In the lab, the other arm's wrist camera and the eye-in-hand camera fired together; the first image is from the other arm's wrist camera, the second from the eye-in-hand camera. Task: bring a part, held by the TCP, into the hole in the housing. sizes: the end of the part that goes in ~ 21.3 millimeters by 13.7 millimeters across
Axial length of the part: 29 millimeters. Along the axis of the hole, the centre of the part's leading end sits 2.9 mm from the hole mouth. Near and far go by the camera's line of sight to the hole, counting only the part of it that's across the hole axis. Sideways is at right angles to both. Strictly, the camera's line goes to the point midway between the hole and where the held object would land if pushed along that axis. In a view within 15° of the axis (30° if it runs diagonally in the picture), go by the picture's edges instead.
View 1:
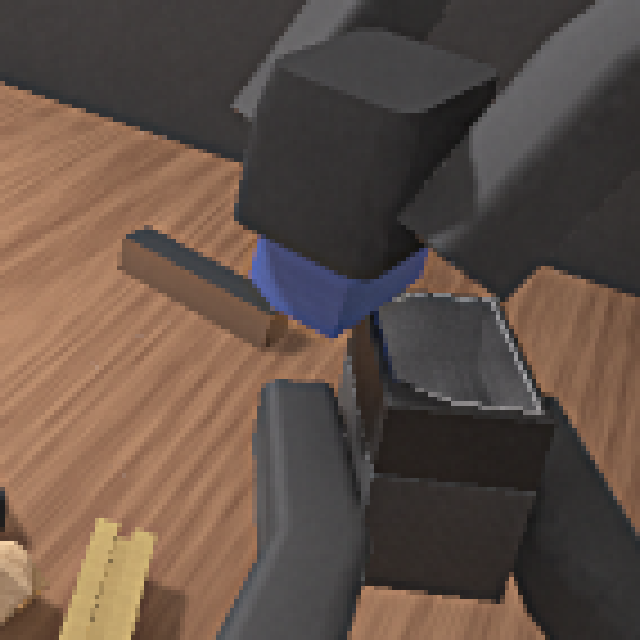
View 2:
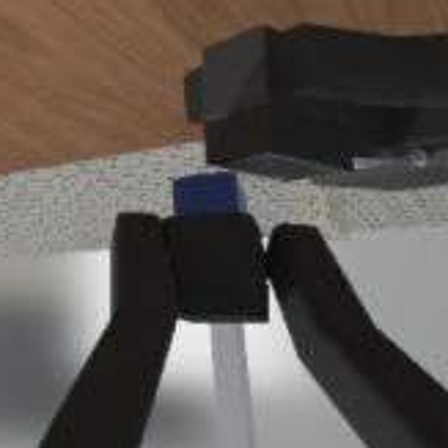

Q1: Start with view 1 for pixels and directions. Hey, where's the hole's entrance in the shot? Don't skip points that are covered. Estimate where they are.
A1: [448, 345]

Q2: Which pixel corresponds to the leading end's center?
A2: [328, 284]

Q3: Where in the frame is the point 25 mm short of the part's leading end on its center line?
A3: [378, 100]

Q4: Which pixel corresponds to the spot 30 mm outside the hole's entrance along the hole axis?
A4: [504, 112]

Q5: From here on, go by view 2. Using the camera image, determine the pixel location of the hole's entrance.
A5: [278, 168]

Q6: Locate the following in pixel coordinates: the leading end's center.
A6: [208, 184]

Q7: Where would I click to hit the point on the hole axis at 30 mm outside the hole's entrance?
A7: [288, 315]

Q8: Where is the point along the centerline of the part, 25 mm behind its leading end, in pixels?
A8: [219, 299]

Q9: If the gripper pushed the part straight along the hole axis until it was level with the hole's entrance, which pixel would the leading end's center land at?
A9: [207, 172]

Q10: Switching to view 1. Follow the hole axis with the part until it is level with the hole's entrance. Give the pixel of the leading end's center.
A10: [325, 303]

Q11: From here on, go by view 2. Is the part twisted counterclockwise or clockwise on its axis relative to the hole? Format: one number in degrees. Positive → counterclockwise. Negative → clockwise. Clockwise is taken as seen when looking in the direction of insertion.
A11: -37

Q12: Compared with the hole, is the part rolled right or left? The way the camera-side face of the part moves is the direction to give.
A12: right

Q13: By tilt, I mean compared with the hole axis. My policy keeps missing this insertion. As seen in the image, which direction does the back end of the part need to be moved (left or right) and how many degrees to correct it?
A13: Left, 4 degrees

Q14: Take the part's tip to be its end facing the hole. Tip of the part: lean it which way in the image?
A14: Right

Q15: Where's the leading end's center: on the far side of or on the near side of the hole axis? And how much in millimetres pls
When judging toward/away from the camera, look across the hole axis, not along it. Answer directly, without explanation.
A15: far side, 4 mm

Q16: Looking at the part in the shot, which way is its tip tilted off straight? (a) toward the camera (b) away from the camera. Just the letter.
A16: b

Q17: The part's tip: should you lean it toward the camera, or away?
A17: toward

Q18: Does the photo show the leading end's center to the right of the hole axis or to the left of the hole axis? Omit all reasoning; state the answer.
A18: left

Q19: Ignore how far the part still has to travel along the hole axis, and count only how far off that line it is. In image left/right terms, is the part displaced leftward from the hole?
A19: Yes

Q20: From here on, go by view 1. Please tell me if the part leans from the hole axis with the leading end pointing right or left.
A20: left

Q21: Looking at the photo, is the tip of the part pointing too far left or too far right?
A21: It's pointing too far left.
